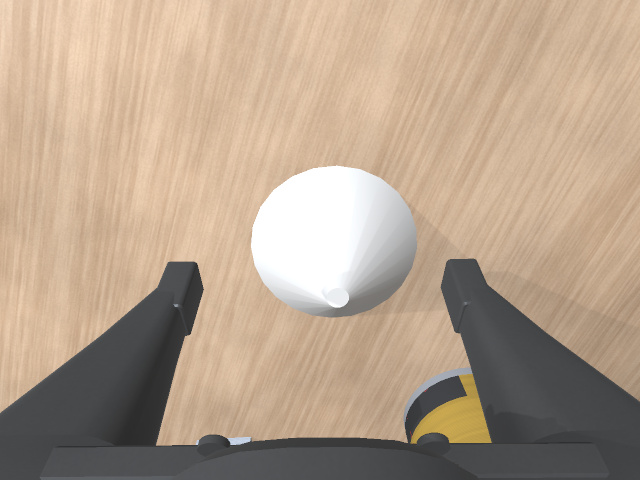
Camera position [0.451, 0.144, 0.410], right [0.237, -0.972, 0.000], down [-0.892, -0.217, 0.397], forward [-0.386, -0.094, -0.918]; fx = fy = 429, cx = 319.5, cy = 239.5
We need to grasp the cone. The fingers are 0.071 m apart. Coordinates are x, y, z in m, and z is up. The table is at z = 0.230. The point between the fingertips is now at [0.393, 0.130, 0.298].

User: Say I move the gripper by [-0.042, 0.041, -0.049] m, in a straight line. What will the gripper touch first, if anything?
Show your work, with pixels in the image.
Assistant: Path of the gripper's tip: [321, 274] to [204, 284]
Height above the table: 0.068 m to 0.018 m
After 0.038 m, a finger hits the cone at [351, 291].
Answer: The cone

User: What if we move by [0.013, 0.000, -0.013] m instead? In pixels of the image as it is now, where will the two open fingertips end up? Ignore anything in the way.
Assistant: [217, 220] and [445, 218]

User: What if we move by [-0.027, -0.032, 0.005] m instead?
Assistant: [287, 379] and [514, 377]

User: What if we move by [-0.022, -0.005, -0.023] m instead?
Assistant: [222, 300] and [417, 299]
